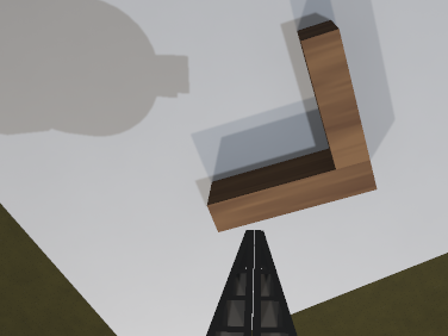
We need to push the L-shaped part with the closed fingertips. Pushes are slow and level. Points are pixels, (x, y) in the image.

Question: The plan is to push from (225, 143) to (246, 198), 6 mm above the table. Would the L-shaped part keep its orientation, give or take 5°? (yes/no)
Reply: no

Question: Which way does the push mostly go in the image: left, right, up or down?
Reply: down
